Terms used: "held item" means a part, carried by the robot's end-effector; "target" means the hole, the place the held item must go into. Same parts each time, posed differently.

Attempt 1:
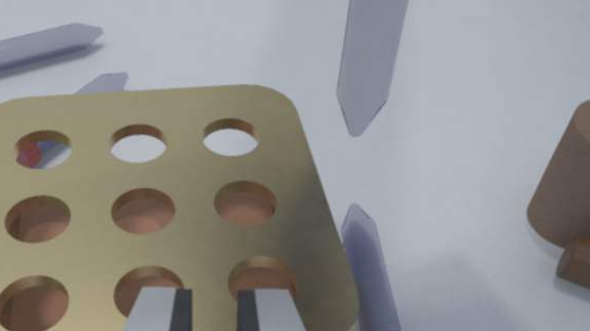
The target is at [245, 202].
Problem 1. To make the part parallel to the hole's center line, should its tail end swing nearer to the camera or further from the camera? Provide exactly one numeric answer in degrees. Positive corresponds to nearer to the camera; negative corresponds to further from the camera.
+5

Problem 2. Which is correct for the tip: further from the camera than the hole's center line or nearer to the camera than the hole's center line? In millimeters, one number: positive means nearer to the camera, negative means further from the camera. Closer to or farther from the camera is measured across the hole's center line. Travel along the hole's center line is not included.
-27

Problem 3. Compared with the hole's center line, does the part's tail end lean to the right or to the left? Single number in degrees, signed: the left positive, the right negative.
+3

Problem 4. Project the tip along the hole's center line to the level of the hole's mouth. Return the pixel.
[354, 134]

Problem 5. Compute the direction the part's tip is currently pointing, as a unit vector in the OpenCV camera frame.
[0.01, 0.70, 0.72]

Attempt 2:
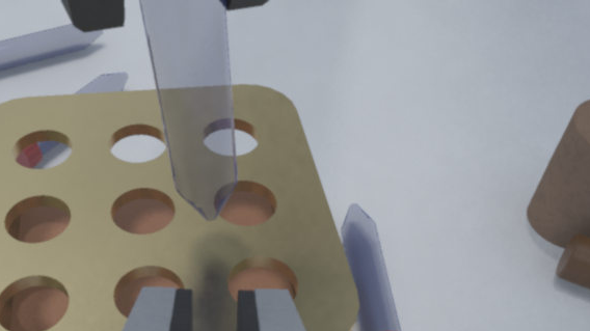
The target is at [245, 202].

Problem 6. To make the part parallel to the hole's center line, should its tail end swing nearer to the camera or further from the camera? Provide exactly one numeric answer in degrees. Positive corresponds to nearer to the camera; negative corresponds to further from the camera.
-4

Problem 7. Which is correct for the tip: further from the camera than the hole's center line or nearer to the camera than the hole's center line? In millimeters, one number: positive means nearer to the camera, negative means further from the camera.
+11

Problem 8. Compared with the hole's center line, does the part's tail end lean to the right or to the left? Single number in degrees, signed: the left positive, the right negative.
+5

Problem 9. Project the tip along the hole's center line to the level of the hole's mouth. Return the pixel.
[209, 240]

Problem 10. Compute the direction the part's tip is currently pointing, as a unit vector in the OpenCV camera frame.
[0.08, 0.57, 0.82]

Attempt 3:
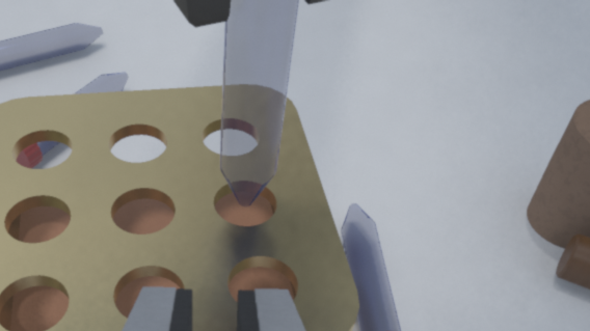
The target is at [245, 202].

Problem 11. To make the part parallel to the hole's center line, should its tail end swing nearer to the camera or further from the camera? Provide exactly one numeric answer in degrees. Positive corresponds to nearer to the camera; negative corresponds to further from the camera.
0

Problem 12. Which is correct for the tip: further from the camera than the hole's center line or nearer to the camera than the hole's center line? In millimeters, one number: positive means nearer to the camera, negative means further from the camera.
0

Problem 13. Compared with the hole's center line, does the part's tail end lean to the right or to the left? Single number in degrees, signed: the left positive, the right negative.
0

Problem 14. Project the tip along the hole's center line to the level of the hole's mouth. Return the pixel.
[245, 202]

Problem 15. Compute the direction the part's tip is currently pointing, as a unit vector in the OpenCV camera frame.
[-0.02, 0.63, 0.78]

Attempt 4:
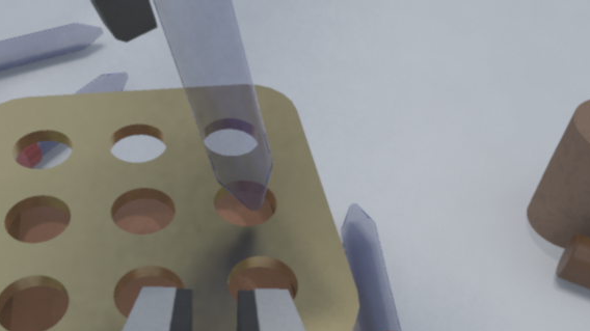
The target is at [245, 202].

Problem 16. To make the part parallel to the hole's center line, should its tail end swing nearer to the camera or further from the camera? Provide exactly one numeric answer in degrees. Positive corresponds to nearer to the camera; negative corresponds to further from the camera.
+1

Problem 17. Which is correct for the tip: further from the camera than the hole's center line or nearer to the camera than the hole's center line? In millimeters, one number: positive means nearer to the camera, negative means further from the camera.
+4

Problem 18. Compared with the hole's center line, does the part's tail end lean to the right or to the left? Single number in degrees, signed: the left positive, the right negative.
+16

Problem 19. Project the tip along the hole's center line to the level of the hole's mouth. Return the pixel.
[253, 218]

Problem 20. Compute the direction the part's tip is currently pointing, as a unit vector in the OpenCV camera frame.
[0.26, 0.64, 0.72]

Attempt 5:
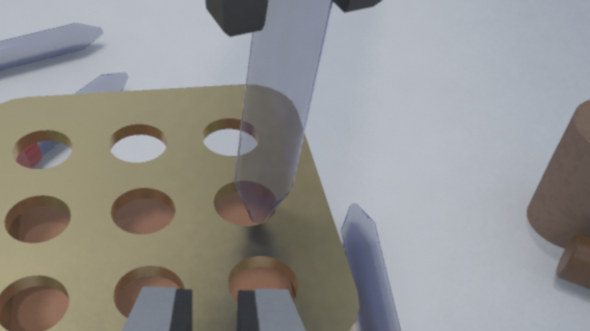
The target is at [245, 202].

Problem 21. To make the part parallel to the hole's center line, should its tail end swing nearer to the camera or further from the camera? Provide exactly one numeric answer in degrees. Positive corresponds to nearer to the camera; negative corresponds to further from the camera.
+2

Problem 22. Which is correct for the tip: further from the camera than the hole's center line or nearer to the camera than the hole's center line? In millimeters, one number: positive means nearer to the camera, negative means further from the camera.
+5

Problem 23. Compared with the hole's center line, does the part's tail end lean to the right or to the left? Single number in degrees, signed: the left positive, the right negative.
-2

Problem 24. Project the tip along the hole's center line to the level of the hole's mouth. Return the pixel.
[257, 221]

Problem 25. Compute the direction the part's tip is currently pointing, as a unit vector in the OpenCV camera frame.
[-0.07, 0.66, 0.75]

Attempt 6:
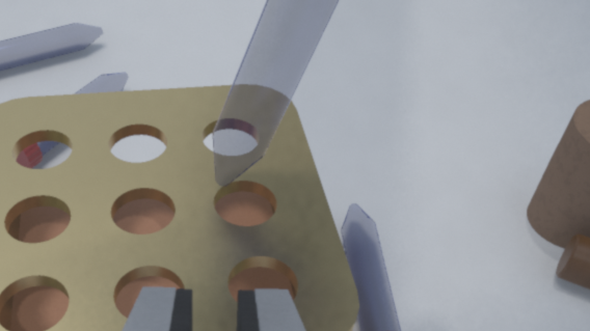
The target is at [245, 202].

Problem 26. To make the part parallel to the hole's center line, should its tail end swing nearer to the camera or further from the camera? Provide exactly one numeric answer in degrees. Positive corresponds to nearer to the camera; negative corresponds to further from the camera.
+9

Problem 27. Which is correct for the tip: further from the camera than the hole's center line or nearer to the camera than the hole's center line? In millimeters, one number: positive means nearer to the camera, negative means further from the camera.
-4

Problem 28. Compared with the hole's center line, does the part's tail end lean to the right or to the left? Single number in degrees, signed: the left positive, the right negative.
-18

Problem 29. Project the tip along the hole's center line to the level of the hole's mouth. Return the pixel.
[221, 189]

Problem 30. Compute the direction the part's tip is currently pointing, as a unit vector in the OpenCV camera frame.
[-0.33, 0.69, 0.64]

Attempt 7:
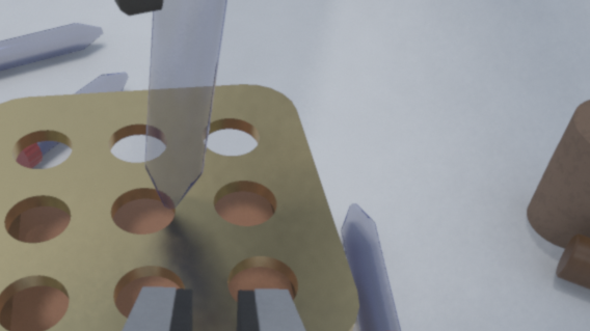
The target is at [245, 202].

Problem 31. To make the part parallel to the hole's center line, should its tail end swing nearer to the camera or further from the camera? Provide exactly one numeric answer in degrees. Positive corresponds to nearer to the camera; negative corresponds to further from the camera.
+3

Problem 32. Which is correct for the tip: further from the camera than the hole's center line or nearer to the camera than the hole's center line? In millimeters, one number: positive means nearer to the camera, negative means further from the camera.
+3

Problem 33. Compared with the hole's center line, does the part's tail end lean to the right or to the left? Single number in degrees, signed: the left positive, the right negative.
-6

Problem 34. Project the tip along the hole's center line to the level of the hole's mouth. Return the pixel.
[170, 211]

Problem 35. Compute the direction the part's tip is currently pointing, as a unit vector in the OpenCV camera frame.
[-0.12, 0.66, 0.74]

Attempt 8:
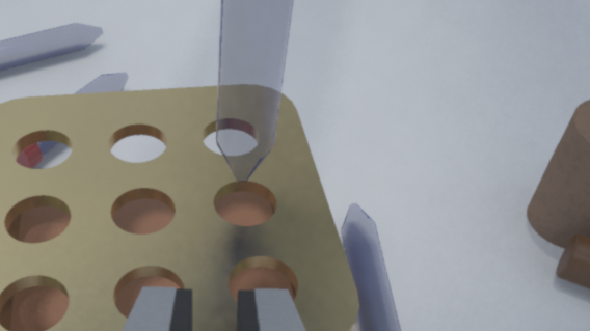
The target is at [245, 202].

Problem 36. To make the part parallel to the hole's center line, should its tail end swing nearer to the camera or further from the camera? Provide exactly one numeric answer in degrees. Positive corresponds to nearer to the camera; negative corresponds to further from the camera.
-2

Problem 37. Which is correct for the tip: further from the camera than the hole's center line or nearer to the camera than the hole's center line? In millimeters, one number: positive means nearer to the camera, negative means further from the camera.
-2

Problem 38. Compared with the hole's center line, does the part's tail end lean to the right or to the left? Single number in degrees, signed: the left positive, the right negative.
0

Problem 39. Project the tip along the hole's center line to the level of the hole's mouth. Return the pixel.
[240, 195]

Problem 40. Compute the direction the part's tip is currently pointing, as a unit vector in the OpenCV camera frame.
[-0.02, 0.59, 0.80]
